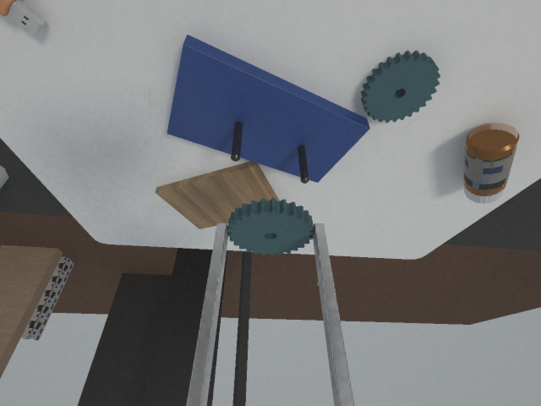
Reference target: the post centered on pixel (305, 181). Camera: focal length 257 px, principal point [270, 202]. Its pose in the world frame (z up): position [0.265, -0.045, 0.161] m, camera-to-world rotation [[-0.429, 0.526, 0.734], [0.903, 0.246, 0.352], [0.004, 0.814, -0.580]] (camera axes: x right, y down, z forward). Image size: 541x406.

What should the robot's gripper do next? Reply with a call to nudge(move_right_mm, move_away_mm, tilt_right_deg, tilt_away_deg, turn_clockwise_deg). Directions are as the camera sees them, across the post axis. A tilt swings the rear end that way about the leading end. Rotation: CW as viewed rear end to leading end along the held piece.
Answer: nudge(22.4, 15.3, 0, 2, 0)
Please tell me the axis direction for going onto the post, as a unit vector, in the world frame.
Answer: [0.00, 0.00, -1.00]
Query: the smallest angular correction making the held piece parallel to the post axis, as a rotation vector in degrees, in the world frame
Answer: [-1, 2, 0]
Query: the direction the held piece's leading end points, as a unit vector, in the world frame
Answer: [0.03, 0.02, -1.00]
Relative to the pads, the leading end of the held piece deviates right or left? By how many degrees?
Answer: 0°
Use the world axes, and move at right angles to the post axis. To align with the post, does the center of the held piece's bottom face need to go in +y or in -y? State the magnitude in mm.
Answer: 27.1 mm +y
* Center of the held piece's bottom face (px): [270, 224]
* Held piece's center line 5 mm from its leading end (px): [270, 231]
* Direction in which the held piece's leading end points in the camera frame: [0.00, -0.79, 0.61]
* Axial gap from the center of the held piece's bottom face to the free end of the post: 41.0 mm
